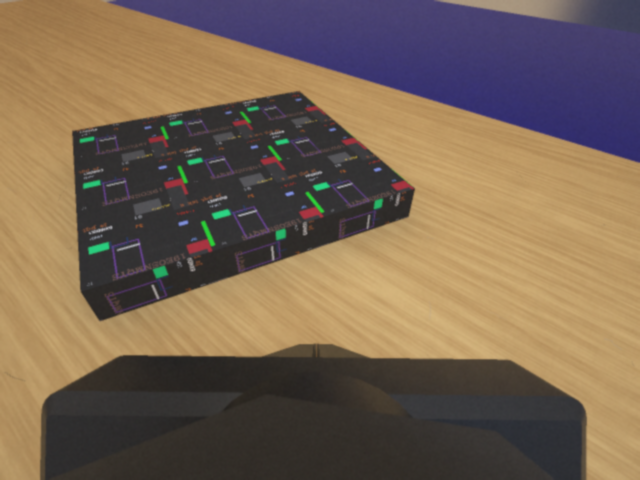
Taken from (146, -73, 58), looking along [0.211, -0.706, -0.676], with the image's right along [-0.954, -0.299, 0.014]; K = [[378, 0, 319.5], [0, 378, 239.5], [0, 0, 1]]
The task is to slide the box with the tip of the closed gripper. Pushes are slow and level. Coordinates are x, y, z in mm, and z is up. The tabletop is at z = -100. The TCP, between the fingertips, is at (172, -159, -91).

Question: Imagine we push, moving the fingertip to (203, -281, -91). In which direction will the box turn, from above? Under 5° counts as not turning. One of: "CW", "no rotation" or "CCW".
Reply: CCW

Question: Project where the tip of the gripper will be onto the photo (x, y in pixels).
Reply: (327, 187)

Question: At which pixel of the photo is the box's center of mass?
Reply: (229, 171)

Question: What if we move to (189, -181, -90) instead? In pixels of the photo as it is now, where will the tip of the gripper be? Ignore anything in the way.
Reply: (297, 304)

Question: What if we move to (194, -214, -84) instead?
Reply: (308, 247)
